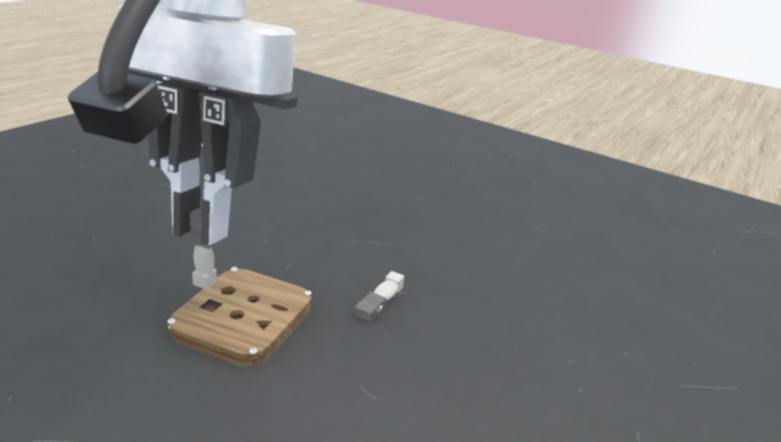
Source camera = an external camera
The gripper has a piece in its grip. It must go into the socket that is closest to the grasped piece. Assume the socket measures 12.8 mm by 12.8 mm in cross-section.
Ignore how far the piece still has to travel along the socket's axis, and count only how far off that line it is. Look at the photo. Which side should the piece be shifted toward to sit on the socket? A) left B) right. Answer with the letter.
B
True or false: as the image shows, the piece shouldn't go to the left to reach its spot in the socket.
True
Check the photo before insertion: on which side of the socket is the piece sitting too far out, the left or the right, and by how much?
The left, 3.2 mm
